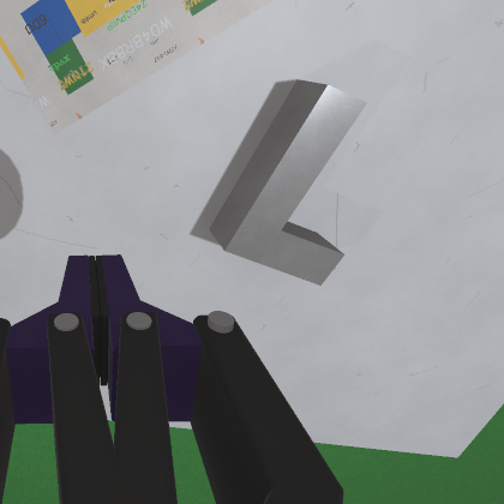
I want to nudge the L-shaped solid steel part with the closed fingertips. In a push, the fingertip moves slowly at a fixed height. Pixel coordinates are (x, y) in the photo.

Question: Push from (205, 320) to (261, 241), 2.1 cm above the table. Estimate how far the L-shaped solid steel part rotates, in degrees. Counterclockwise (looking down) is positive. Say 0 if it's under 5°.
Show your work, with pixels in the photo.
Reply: In the photo, it goes mostly up.
The center of mass is at (281, 198). Projected to the push's height, it's at (287, 203).
The push's line passes through the center of mass.
Pushing up, through the center of mass, slides it with almost no turn.
Answer: 0
